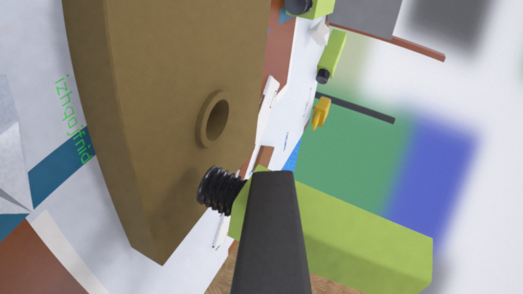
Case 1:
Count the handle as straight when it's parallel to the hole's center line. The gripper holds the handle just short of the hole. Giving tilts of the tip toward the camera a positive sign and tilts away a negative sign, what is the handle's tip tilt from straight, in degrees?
+5°

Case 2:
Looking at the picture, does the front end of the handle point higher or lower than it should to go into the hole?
higher

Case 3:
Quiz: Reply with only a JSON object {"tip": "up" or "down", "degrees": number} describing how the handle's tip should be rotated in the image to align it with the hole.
{"tip": "down", "degrees": 2}

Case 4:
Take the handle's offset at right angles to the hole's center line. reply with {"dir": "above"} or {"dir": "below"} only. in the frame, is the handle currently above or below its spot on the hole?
{"dir": "below"}
